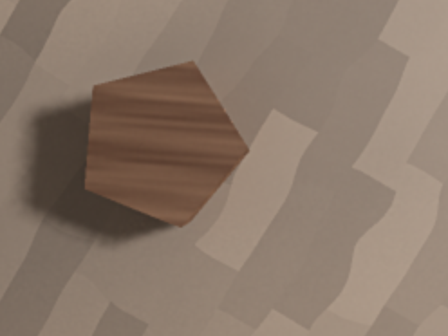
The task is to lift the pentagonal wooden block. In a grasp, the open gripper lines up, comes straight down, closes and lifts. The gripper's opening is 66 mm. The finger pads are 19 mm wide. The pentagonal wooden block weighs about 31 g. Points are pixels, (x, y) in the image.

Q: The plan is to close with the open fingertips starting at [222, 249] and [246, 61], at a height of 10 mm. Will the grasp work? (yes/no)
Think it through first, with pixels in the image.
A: Way in: clear.
The fingers overlap it by 16 mm from their tips.
They meet a corner or a slope.
That's too steep for friction to hold.
Answer: no
